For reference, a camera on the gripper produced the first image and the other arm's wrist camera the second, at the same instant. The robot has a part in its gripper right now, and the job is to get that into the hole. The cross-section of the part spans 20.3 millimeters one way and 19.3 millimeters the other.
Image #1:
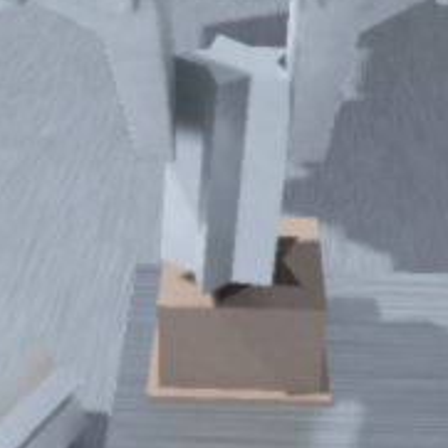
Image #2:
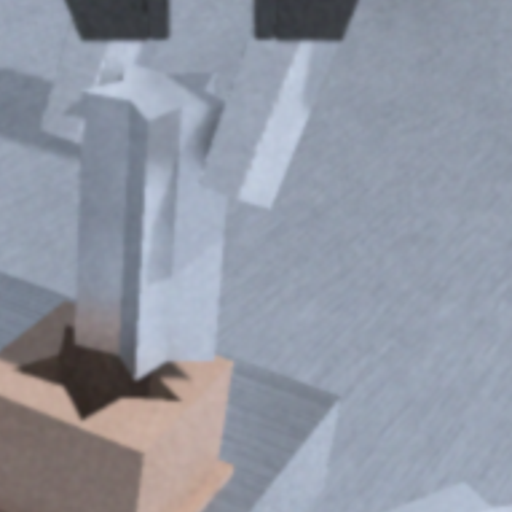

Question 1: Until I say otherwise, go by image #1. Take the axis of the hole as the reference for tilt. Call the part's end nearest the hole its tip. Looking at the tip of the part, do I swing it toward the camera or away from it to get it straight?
Away
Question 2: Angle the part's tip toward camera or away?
away
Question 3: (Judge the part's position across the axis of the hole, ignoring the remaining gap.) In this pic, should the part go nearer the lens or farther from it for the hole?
Farther
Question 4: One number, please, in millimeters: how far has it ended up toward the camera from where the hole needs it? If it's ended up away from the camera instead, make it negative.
+6 mm
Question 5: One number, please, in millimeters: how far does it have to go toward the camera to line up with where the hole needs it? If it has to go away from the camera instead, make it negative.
-6 mm
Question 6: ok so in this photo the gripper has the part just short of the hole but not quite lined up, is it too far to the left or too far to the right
too far to the left
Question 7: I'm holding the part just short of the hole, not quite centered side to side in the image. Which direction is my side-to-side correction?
Rightward.
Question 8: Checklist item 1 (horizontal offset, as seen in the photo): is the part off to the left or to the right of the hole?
Left
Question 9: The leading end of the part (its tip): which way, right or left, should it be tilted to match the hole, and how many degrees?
Right, 3°
